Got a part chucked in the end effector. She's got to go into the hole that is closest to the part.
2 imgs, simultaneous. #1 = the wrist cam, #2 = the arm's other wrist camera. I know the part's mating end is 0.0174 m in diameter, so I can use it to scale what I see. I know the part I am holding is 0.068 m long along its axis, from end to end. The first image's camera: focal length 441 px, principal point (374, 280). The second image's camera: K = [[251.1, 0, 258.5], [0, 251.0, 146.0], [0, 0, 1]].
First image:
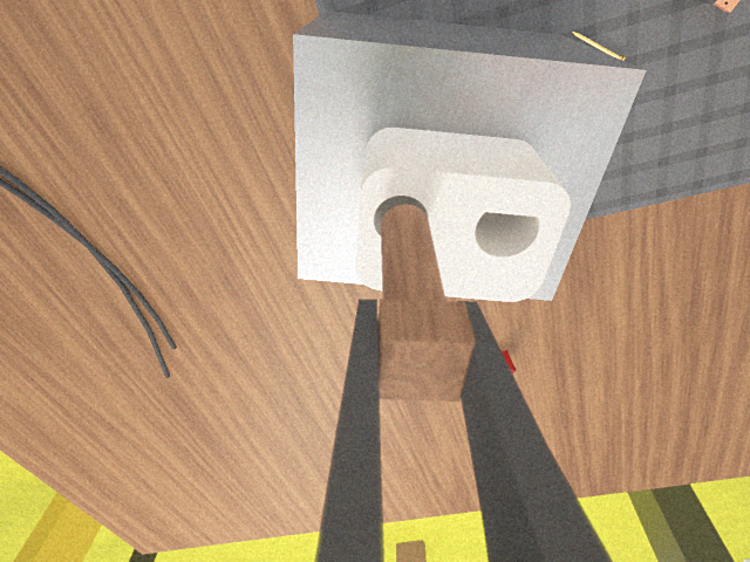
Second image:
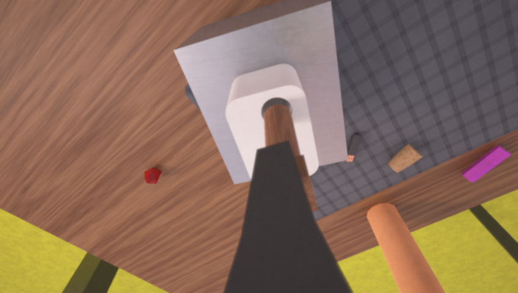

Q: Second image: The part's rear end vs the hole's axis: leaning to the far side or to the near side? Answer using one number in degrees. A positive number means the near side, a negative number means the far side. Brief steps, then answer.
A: If it were straight, the part would be seen about 28° from end-on
It's seen about 30° from end-on
Its rear end leans 30 - 28 = 2° to the far side, so its tip points to the near side
Answer: -2
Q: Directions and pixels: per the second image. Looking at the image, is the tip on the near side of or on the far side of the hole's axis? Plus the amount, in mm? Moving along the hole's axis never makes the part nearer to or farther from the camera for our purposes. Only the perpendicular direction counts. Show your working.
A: The second image: tip at (277, 116), hole at (276, 112)
The first image: tip at (404, 226), hole at (400, 220)
Let g be the gap along the axis, d the offset away from the second image's camera, and s the offset to the right in the second image
s ≈ 0.2 mm
In the second image it looks 3.1 mm out along the axis: 0.45 g + 0.9 d = 3.1
In the first image it looks 1.3 mm across the axis (right is positive): 0.96 d + 0.27 s = 1.3
Solving: g = 4.3 mm, d = 1.3 mm
Answer: 1.3 mm to the far side
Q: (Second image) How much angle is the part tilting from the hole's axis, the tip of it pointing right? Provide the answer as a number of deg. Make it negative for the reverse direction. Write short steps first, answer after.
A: Tip at (277, 116)
20 mm back along its center line: (280, 134)
If it were straight, that would be at (279, 133)
The difference has a component of 0.0 px right
At about 1.8 px/mm, that's 0.0 / 1.8 = 0.0 mm
Its rear end leans asin(0.0 / 20) = 0° that way
Answer: 0
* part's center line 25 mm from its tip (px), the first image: (409, 266)
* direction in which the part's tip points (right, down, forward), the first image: [-0.01, -0.59, 0.81]
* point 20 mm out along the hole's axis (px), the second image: (278, 127)
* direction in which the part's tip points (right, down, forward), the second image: [-0.01, -0.59, 0.81]
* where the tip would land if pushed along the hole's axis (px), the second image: (277, 113)
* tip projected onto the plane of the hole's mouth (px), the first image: (404, 221)
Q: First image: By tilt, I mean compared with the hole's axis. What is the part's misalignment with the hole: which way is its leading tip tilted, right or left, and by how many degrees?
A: Left, 2 degrees
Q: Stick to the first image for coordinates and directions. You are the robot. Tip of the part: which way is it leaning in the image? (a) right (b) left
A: b
